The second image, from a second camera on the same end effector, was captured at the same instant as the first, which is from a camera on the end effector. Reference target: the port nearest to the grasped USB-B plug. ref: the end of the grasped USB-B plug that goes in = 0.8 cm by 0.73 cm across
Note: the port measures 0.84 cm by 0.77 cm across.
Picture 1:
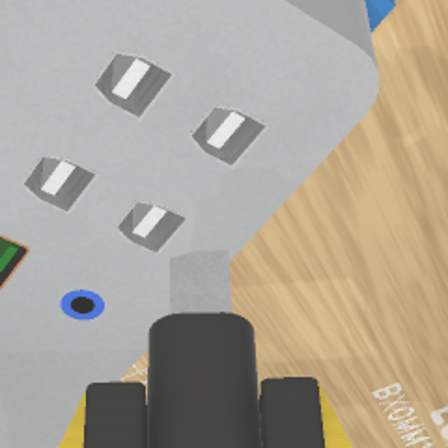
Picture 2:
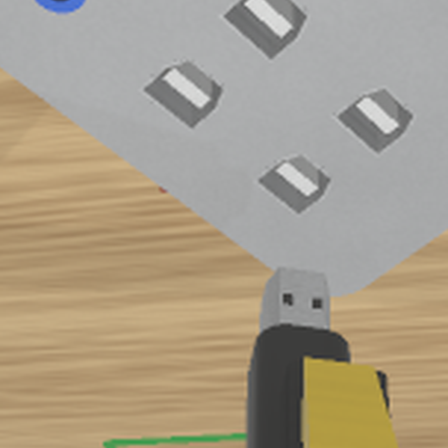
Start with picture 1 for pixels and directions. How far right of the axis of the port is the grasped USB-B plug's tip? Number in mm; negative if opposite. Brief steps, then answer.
Tip at (199,272), port at (226,134)
Gap along the axis ≈ 26.4 mm
Pushed straight in, it lands at (196,140)
Its miss has a component of 30.1 px left
Scale that way ≈ 7.13 px/mm
Offset = 30.1 / 7.13 = 4.2 mm
Answer: -4.2
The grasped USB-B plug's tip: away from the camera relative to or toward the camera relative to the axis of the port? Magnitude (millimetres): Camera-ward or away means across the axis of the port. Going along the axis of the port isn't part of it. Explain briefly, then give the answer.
Picture 1: tip at (199,272), port at (226,134)
Picture 2: tip at (296,290), port at (297,182)
Let g be the gap along the axis, d the offset away from picture 1's camera, and s the offset to the right in picture 1
s ≈ -4.2 mm
In picture 1 it looks 17.0 mm out along the axis: 0.62 g + 0.78 d + 0.02 s = 17.0
In picture 2 it looks -0.1 mm across the axis (right is positive): -0.99 d - 0.17 s = -0.1
Solving: g = 26.5 mm, d = 0.8 mm
Answer: Away, 0.8 mm
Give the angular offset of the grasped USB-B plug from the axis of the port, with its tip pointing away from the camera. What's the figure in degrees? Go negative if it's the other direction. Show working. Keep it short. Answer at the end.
If it were straight, the grasped USB-B plug would be seen about 45° from end-on
It's seen about 44° from end-on
Its rear end leans 45 - 44 = 1° toward the camera, so its tip points away from the camera
Answer: 1
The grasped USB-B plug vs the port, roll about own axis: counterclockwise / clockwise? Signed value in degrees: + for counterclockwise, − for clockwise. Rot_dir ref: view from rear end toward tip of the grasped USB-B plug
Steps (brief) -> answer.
Across its tip, its midline runs from (170,273) to (228,272)
Matched to the port, that would run from (175,261) to (223,283)
So it's rolled about 34° counterclockwise
Answer: 34
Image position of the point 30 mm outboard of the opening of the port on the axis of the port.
(234,287)
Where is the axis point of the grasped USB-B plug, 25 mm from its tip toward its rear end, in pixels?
(204,427)
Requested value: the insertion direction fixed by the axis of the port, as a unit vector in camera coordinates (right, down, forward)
[-0.06, -0.78, 0.62]
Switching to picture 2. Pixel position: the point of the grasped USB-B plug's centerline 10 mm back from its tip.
(297,348)
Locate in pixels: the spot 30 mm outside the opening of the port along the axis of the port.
(298,335)
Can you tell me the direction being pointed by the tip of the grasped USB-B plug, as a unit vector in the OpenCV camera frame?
[-0.06, -0.77, 0.63]
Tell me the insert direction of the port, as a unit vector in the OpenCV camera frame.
[-0.05, -0.77, 0.63]
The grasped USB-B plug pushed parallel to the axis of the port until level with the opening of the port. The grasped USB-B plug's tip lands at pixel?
(295,157)
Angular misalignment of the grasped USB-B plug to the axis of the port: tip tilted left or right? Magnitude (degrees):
0 degrees
